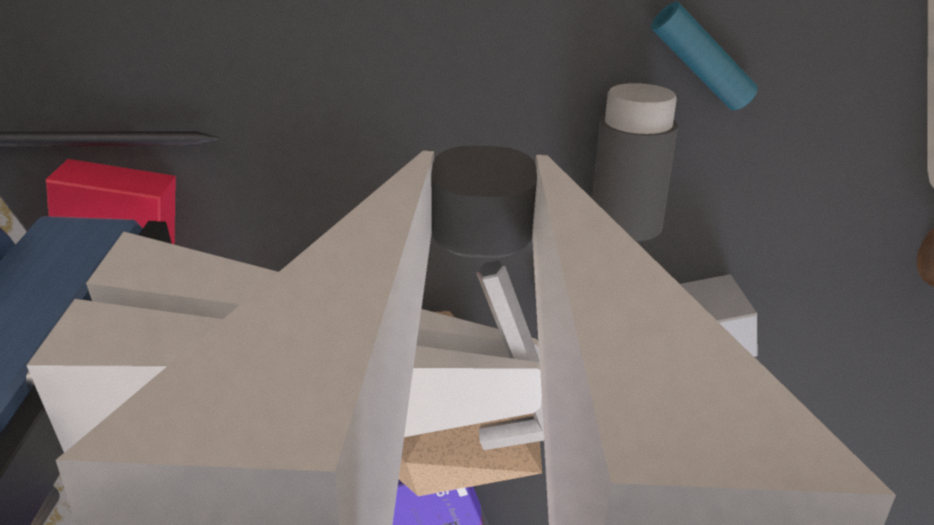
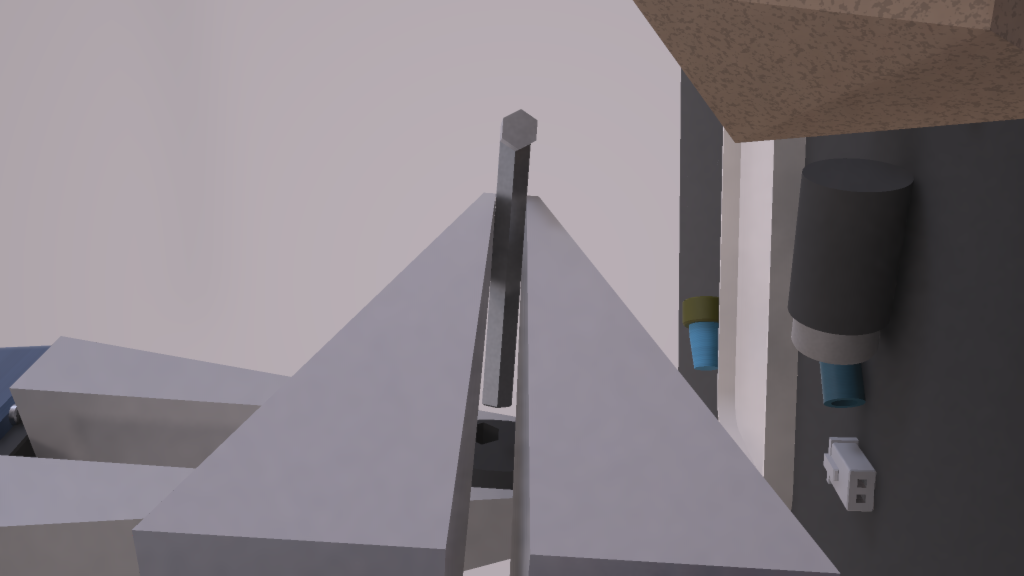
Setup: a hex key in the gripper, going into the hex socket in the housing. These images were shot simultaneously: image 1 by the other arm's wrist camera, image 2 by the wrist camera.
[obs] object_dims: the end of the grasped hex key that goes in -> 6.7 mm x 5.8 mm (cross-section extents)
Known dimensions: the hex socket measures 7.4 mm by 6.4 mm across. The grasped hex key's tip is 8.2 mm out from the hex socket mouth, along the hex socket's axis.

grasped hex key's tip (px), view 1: (490, 268)
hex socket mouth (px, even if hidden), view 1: (497, 244)
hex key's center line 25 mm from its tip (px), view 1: (521, 349)
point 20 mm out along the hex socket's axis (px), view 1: (493, 317)
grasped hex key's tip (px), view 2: (496, 404)
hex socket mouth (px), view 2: (482, 433)
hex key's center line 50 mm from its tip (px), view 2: (514, 147)
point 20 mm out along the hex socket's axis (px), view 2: (487, 348)
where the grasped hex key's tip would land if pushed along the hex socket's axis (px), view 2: (494, 437)
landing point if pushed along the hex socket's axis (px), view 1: (491, 237)
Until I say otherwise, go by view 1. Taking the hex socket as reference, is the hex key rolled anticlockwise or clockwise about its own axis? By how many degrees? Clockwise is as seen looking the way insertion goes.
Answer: anticlockwise, 2°
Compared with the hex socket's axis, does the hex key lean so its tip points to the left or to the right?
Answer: left
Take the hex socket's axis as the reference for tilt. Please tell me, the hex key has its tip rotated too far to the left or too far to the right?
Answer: Too far to the left.
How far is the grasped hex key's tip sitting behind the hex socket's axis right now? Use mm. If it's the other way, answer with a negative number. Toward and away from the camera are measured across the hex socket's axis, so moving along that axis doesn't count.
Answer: +2.4
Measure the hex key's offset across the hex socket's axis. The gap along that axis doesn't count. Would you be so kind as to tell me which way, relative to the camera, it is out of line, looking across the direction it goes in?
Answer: Away from the camera
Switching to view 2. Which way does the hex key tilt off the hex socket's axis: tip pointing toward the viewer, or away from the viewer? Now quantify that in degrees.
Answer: toward, 19°
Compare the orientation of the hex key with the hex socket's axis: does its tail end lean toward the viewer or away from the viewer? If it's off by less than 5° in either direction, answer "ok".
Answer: away
